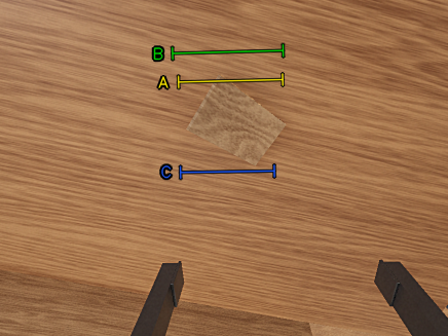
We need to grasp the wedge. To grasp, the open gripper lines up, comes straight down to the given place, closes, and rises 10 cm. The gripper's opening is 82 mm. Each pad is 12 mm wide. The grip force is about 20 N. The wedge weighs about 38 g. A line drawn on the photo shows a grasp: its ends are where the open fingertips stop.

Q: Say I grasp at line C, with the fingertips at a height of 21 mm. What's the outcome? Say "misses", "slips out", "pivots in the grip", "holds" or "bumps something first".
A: misses
